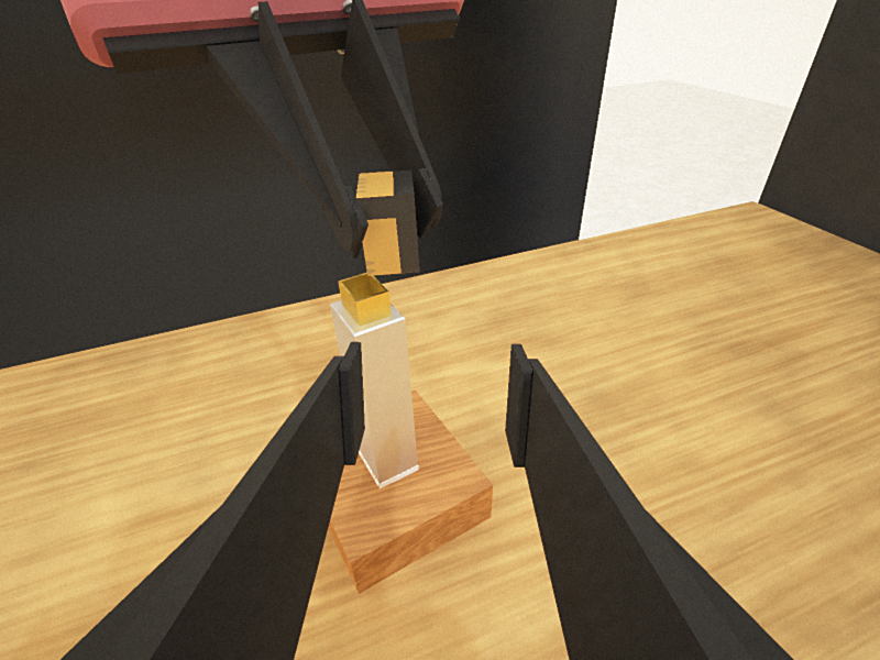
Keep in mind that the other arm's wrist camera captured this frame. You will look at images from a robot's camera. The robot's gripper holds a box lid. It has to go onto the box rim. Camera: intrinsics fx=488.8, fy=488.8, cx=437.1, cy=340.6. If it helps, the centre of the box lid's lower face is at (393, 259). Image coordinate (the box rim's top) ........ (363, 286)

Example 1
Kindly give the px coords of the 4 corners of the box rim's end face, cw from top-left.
(338, 281), (369, 271), (388, 291), (356, 302)

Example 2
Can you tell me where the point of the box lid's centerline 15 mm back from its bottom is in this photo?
(389, 221)

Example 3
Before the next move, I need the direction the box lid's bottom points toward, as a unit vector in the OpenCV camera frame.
[0.04, 0.78, 0.62]

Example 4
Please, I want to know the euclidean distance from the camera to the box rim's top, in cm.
18.2 cm

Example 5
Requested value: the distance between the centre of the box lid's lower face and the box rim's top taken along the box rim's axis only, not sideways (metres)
0.006

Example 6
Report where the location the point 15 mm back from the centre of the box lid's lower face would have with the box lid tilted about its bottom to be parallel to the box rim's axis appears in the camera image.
(389, 221)

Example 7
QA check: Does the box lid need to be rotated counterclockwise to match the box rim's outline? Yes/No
Yes

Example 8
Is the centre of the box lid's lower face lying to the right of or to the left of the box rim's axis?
right

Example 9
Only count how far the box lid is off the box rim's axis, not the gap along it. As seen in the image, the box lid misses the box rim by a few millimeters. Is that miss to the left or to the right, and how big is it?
To the right, 12 mm

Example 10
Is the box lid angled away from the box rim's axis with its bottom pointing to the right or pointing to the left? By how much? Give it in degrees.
0.7° right

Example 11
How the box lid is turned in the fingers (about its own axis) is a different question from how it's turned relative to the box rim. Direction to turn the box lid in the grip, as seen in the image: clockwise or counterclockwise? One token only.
counterclockwise

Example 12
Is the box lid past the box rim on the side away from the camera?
Yes
